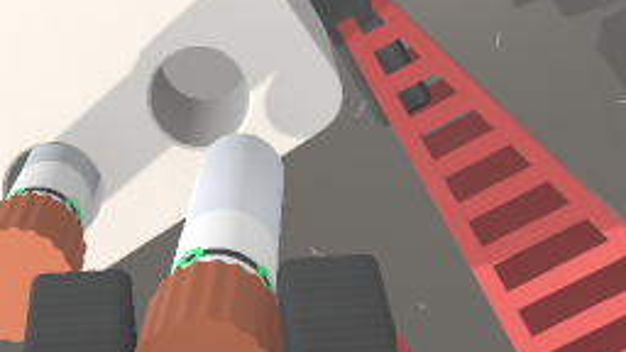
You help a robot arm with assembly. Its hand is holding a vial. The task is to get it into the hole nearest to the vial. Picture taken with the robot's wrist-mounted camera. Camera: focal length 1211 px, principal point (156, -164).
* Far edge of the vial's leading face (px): (240, 206)
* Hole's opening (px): (199, 98)
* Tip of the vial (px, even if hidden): (242, 170)

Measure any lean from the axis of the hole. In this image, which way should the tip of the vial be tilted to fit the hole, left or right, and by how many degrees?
Left, 4 degrees
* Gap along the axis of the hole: 7.2 mm

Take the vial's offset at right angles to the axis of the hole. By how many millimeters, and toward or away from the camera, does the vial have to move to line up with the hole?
6.3 mm toward the camera.

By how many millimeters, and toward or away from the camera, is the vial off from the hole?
6.3 mm away from the camera.
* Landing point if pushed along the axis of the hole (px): (242, 150)
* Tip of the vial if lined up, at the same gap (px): (197, 116)
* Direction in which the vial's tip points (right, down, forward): [0.13, -0.10, 0.99]

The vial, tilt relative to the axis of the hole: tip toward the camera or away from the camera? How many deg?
Toward, 2 degrees

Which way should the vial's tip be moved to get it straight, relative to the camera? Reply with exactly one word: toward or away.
away
